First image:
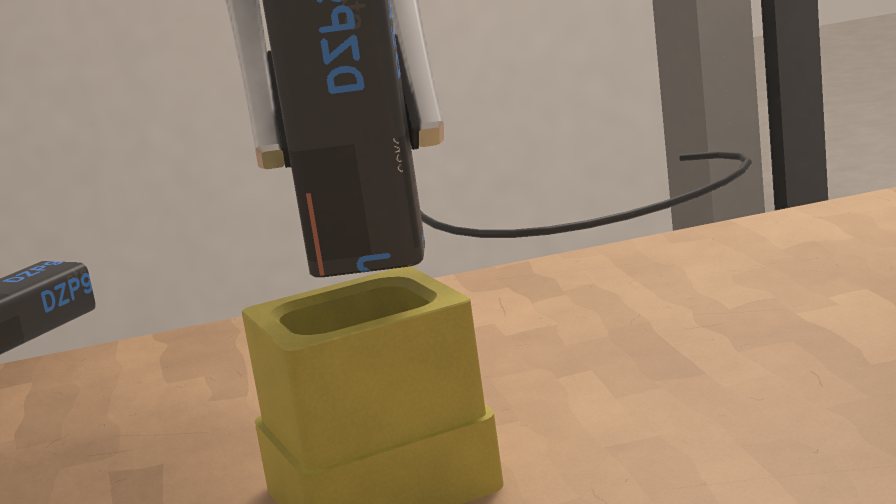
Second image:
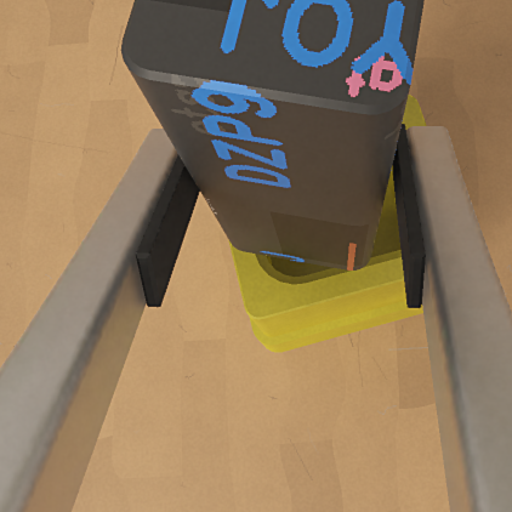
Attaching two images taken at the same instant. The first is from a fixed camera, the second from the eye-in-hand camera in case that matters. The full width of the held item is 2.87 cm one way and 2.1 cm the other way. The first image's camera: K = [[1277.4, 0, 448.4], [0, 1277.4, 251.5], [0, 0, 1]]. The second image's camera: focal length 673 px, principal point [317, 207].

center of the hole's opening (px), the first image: [353, 304]
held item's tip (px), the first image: [368, 260]
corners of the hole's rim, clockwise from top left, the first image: [270, 308], [396, 275], [438, 299], [304, 336]
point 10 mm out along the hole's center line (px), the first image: [346, 266]
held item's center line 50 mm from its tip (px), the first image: [337, 65]
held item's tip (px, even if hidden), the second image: [306, 211]
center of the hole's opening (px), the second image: [335, 200]
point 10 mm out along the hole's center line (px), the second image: [335, 185]
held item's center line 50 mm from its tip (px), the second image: [290, 97]
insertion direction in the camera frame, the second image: [0.02, 0.30, 0.95]
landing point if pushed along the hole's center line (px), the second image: [307, 223]
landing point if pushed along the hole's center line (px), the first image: [374, 294]
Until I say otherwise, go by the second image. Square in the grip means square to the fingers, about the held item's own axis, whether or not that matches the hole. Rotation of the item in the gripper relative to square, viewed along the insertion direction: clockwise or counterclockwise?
Clockwise
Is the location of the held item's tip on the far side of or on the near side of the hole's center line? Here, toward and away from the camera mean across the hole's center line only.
near side
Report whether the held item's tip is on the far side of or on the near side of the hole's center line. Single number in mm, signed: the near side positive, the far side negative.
4.8
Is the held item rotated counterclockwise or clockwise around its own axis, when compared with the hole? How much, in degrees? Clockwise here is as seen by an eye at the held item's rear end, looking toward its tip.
clockwise, 26 degrees
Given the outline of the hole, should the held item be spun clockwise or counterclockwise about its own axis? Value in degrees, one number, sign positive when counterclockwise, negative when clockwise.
26
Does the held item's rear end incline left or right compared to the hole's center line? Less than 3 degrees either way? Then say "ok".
ok
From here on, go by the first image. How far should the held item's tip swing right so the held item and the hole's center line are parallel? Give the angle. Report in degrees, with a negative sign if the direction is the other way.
0
